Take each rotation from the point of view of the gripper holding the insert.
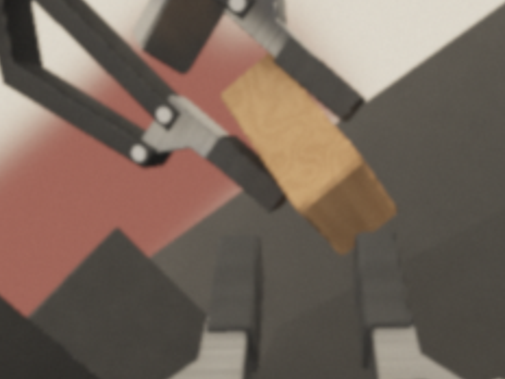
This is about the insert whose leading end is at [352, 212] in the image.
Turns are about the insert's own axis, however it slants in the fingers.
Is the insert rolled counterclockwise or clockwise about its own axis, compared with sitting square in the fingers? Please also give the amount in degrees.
15° counterclockwise
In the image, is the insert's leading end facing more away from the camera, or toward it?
Toward
